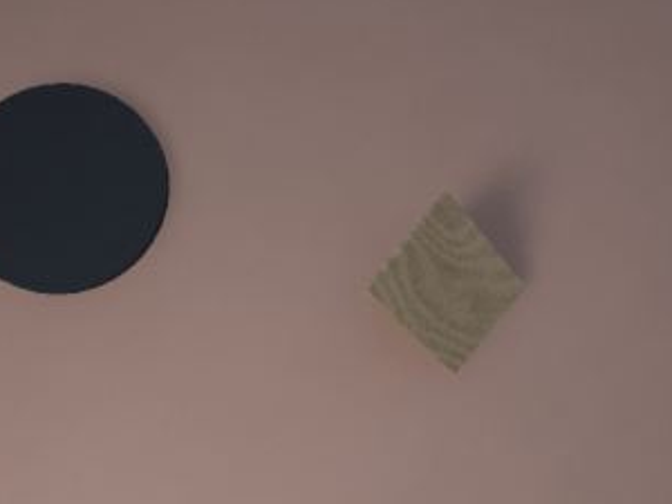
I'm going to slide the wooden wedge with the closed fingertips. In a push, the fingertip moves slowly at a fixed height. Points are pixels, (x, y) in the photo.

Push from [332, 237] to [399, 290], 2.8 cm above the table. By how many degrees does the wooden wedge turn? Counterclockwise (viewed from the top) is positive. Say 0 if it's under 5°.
35
